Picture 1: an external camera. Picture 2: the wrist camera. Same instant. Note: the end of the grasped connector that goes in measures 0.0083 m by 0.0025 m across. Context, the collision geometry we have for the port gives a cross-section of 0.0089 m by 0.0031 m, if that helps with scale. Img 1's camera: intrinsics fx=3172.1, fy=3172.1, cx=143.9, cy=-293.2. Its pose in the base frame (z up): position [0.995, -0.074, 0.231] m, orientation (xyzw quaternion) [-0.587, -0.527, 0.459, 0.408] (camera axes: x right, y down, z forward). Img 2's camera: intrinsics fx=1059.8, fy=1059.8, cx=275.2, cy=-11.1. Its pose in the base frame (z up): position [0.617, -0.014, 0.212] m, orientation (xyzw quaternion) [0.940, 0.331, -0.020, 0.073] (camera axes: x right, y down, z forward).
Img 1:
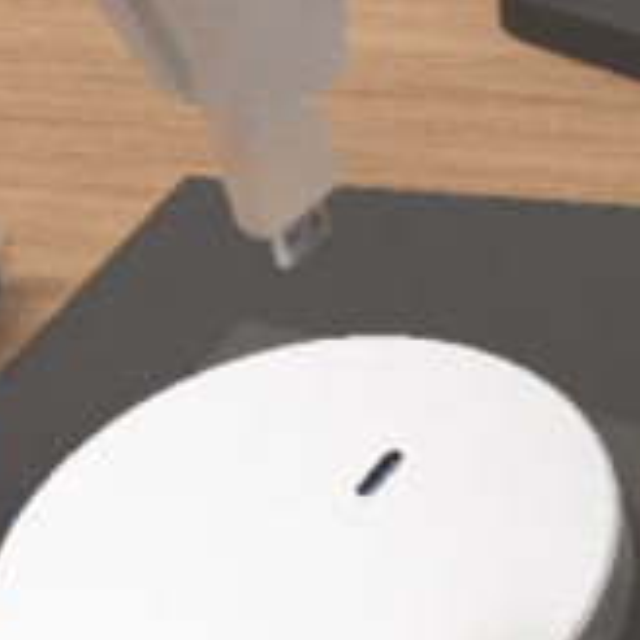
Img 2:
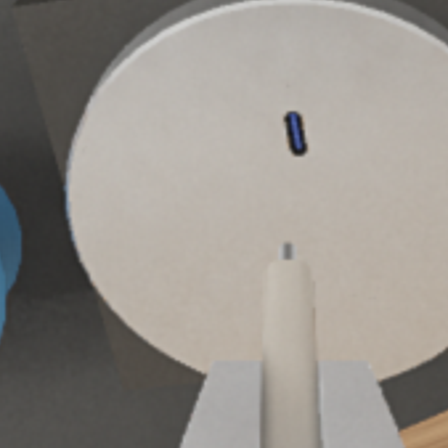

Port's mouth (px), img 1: [380, 473]
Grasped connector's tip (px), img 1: [304, 247]
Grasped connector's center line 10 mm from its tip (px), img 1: [284, 183]
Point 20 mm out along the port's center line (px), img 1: [339, 348]
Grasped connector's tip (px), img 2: [287, 266]
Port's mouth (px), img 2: [295, 133]
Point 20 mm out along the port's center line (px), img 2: [292, 201]
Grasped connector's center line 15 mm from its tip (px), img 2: [289, 343]
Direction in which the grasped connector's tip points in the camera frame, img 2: [0.00, -0.40, 0.92]
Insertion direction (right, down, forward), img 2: [0.04, -0.38, 0.92]
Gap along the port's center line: 36 mm
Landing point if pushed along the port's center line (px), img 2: [294, 134]
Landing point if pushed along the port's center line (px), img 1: [378, 472]

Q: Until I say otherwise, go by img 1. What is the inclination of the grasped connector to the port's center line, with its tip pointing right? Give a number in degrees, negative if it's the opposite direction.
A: 0

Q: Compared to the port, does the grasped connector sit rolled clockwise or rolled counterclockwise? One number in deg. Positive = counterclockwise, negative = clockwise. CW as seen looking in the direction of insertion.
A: -10

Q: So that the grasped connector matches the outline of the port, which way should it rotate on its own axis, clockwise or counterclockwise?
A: Counterclockwise

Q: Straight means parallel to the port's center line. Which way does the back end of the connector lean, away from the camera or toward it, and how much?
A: Toward the camera, 3 degrees.
